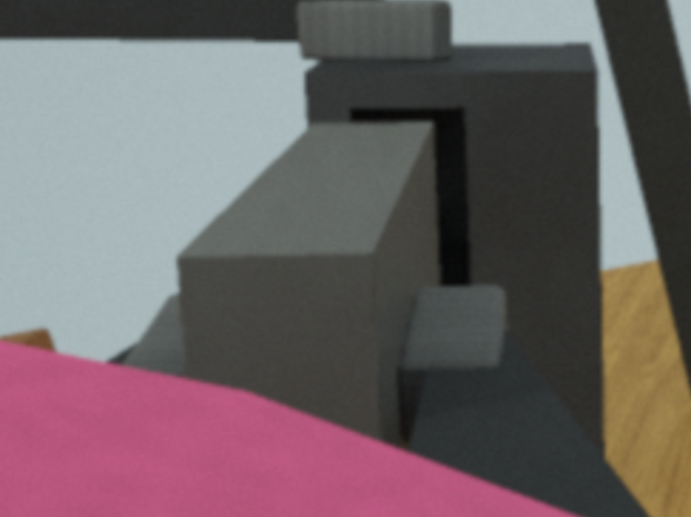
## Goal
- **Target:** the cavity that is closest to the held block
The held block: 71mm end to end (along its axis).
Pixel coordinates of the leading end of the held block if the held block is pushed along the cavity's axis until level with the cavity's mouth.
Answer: (400, 188)
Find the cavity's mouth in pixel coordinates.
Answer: (411, 206)
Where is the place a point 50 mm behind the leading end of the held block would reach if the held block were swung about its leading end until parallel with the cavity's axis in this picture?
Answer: (315, 347)
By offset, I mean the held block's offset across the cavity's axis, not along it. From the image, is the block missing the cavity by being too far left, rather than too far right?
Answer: Yes
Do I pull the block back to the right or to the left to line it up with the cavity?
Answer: right
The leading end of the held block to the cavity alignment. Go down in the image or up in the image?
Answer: down
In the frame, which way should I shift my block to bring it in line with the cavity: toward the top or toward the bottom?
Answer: bottom
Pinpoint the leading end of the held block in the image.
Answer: (377, 230)
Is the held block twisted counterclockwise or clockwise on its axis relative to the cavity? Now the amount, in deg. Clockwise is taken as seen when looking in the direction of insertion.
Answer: 0°
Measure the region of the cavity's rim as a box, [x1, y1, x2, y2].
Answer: [349, 107, 472, 304]
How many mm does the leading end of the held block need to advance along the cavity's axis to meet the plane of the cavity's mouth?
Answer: Hard to tell when looking along the axis: probably 10 to 33 mm. A side view would help.
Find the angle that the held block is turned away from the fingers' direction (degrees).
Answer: 5°
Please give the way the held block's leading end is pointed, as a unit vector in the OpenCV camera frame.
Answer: [-0.13, -0.22, 0.97]
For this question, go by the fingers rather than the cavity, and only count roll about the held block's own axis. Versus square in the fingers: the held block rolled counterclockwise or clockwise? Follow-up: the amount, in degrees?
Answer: 0°
